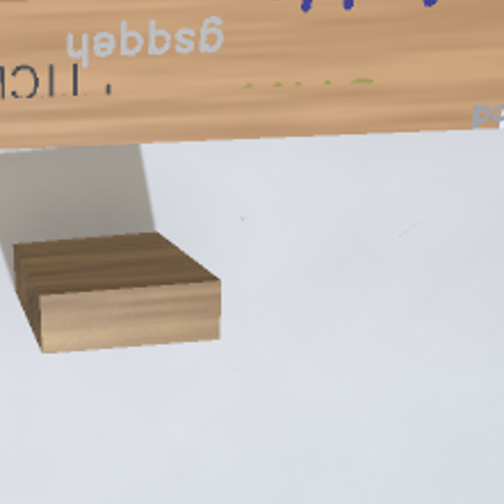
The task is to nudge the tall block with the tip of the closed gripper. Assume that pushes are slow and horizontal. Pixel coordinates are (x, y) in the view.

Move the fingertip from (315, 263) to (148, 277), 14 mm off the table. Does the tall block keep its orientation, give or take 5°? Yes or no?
Yes
